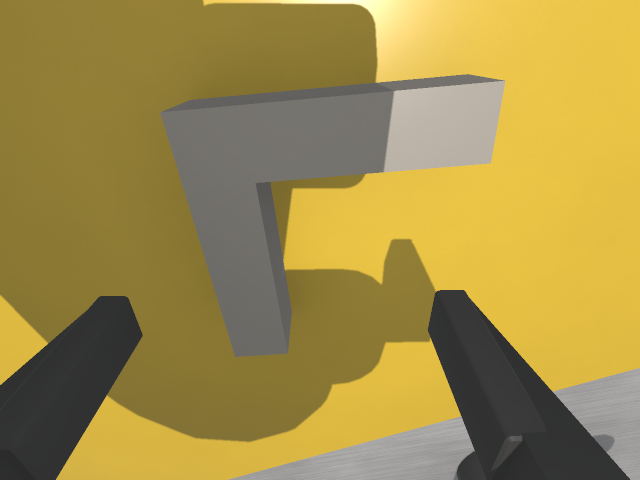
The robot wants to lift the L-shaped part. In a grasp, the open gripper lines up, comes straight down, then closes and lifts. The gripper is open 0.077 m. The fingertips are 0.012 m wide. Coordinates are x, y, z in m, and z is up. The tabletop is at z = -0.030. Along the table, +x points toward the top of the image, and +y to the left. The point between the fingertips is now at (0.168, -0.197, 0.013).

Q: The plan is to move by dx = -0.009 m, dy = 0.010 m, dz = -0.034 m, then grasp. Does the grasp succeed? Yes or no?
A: Yes

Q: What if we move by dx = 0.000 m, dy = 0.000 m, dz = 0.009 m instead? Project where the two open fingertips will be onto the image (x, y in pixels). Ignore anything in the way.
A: (119, 344) and (442, 338)

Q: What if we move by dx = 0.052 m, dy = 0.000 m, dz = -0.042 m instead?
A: (155, 84) and (417, 79)
